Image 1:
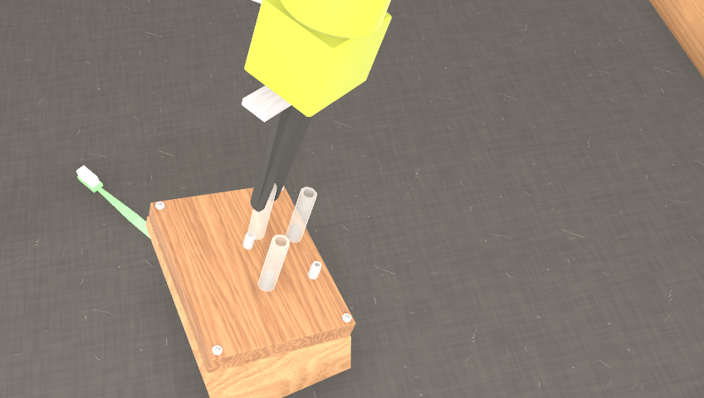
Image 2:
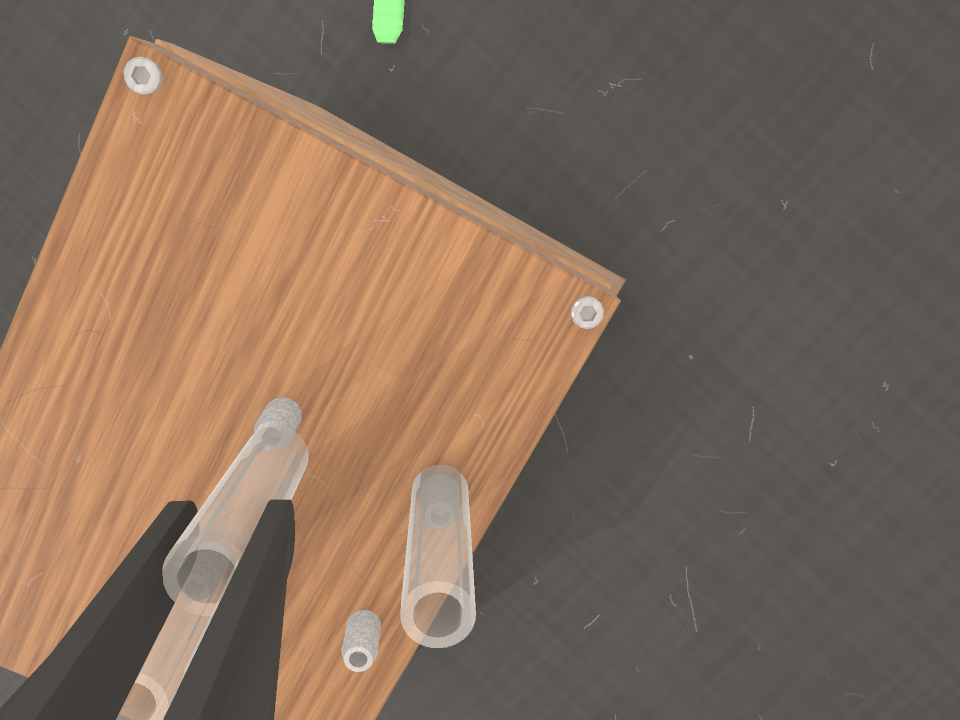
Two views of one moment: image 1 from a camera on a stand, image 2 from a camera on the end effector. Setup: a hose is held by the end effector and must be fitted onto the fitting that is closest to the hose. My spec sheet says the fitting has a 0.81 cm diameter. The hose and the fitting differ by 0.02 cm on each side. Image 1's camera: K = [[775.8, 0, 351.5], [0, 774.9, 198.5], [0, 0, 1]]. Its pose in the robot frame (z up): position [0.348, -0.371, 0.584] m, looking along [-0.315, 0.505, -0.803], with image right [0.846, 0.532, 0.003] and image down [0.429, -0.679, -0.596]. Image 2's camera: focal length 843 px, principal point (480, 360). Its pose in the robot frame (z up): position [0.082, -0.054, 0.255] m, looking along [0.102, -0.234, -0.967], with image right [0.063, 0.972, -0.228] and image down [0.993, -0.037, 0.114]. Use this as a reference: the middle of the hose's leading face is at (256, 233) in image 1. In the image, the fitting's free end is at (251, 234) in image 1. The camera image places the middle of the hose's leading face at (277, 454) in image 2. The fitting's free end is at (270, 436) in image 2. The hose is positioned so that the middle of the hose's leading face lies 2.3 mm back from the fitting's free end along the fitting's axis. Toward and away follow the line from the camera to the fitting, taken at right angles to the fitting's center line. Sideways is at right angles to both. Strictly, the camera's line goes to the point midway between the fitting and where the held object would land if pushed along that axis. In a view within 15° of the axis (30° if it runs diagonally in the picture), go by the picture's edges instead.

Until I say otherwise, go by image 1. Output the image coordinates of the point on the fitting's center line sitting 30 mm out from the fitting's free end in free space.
(258, 207)

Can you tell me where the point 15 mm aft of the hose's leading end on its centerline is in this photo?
(259, 220)

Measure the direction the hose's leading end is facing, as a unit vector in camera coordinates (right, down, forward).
[-0.25, 0.69, 0.68]

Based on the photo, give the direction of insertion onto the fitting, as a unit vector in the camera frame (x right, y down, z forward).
[-0.28, 0.67, 0.69]

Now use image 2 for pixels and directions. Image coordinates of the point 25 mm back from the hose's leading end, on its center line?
(248, 504)

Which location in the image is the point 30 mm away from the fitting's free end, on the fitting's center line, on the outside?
(235, 498)

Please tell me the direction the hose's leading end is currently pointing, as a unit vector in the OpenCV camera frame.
[-0.04, -0.23, 0.97]

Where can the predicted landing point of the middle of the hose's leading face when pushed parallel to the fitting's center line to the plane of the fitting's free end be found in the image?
(279, 450)

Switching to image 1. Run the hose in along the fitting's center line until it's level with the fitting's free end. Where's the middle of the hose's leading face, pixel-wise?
(255, 235)

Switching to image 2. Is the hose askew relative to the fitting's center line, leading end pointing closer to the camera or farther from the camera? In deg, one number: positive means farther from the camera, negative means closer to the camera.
1.4

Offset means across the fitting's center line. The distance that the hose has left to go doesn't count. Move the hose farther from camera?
No

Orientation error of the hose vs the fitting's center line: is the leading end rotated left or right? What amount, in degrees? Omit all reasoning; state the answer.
1.0 deg right

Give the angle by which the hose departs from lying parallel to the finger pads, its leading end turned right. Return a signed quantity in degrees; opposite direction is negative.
0.3
